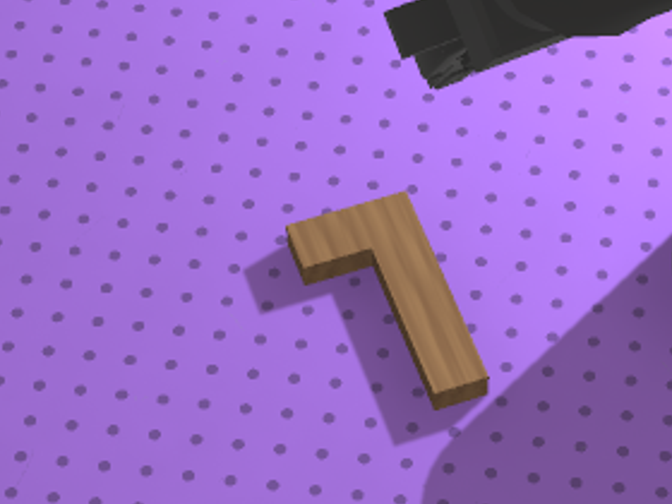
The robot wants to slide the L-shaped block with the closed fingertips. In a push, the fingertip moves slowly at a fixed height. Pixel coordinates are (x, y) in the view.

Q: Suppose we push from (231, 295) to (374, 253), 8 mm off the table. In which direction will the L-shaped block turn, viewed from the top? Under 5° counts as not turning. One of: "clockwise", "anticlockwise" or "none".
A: clockwise

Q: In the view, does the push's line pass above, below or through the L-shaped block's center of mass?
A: Above it

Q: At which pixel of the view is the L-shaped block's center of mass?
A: (398, 286)
